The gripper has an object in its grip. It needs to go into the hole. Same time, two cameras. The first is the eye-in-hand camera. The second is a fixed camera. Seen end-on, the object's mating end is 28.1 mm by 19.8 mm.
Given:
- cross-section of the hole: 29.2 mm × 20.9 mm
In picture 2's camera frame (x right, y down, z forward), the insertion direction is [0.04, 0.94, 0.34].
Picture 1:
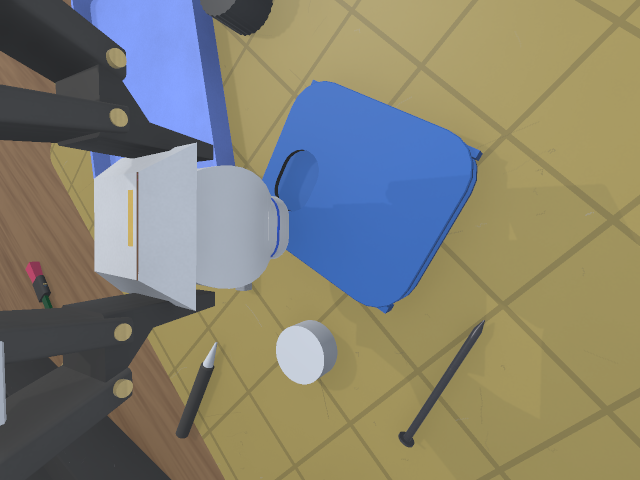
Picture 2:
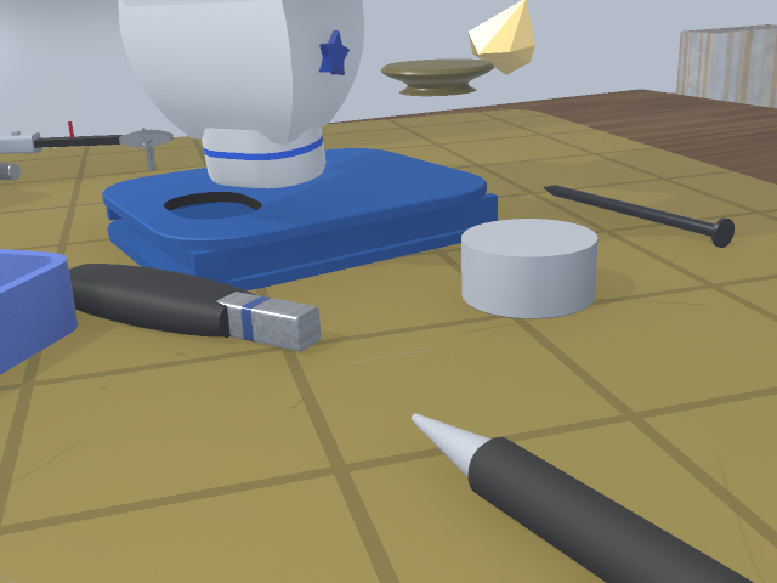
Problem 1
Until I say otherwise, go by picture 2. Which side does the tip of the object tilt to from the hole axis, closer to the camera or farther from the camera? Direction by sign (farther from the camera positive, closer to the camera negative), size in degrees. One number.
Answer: 4
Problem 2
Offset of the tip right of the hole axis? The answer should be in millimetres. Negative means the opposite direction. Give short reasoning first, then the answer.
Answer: Tip at [267, 173], hole at [212, 204]
Gap along the axis ≈ 10.4 mm
Pushed straight in, it lands at [271, 218]
Its miss has a component of 57.6 px right
Scale that way ≈ 4.27 px/mm
Offset = 57.6 / 4.27 = 13.5 mm
So: 13.5
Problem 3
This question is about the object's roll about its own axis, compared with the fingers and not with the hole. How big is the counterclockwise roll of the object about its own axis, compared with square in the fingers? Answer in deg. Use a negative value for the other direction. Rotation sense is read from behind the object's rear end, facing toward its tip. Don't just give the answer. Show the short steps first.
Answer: Across its tip, its midline runs from [222, 169] to [315, 177]
Square in the fingers, that would run from [221, 170] to [316, 177]
So it's rolled about 1° clockwise
So: -1
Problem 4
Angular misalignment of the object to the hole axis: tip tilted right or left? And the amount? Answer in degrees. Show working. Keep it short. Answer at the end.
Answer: Tip at [267, 173]
30 mm back along its center line: [244, 36]
If it were straight, that would be at [255, 34]
The difference has a component of 11.3 px left
At about 4.76 px/mm, that's 11.3 / 4.76 = 2.4 mm
Its rear end leans asin(2.4 / 30) = 5° that way, so its tip points right
So: Right, 5°
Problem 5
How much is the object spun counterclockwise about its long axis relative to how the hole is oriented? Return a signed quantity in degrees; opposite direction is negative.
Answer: 28
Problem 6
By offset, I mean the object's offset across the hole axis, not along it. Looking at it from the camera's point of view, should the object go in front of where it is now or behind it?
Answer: behind
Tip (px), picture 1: [273, 227]
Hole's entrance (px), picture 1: [295, 180]
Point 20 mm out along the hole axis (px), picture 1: [268, 175]
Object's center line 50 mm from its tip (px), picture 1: [169, 226]
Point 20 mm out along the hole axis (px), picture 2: [203, 122]
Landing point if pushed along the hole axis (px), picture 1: [287, 227]
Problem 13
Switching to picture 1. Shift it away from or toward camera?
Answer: Toward
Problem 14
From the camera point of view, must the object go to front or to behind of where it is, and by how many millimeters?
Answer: To front, 2.8 mm
